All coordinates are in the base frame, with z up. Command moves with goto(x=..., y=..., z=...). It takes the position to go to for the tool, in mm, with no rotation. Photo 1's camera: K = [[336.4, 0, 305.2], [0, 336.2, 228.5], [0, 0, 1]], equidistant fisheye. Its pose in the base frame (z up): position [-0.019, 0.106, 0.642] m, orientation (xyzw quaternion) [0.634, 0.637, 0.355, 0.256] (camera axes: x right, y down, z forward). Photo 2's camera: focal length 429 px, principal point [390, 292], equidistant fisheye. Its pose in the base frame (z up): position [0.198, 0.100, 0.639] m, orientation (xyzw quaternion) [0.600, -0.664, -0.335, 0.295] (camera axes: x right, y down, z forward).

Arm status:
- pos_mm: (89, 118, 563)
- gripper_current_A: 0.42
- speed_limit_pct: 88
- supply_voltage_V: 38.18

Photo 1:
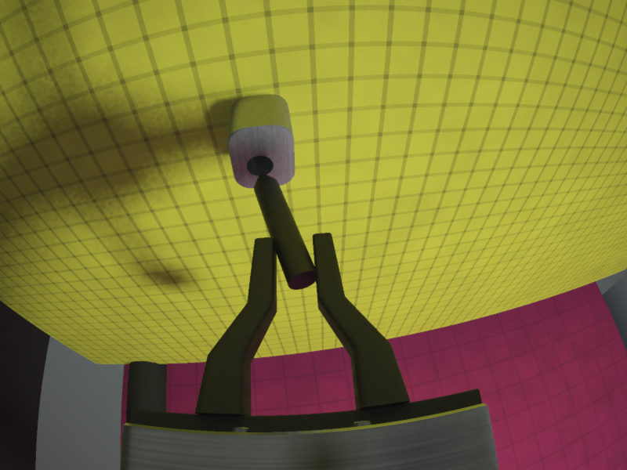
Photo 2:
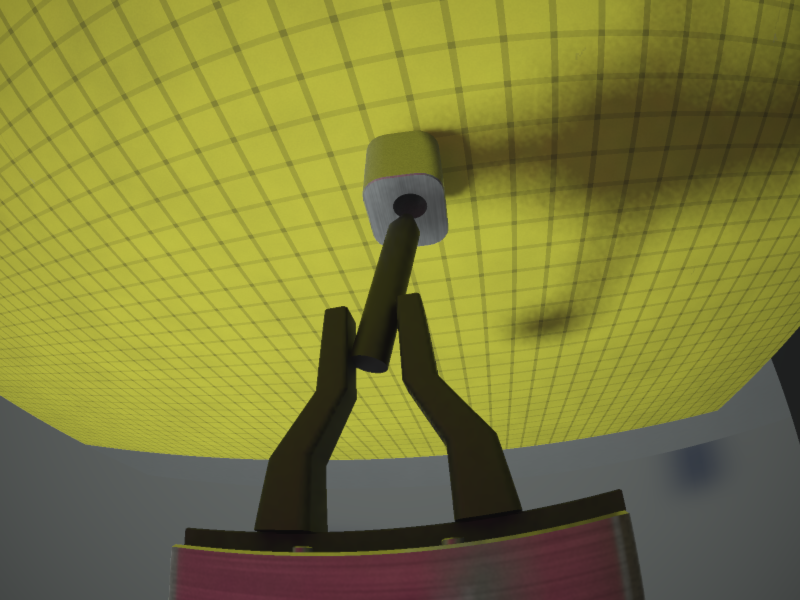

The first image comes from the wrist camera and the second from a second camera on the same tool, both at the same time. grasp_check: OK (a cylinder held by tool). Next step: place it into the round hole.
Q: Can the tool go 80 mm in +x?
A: goto(x=169, y=118, z=563)
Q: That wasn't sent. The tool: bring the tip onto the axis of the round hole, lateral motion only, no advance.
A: goto(x=88, y=117, z=563)
